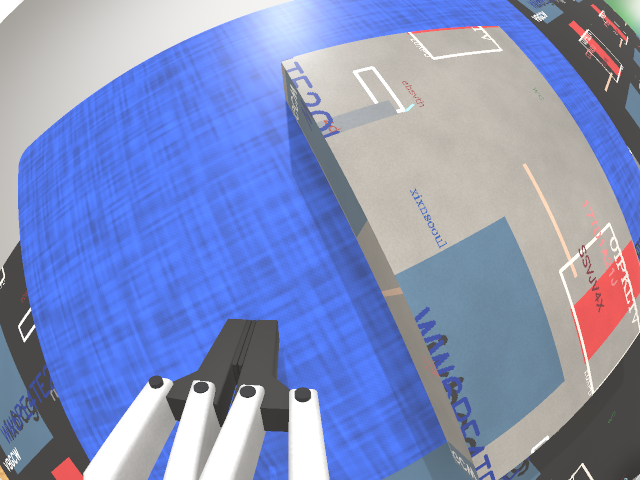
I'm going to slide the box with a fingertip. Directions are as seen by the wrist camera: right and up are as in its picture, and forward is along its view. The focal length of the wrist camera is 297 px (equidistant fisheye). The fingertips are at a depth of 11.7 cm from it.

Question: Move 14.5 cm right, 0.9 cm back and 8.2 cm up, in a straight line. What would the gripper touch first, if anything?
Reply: The box

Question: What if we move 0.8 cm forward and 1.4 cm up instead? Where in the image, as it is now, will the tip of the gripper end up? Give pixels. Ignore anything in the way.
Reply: (256, 294)
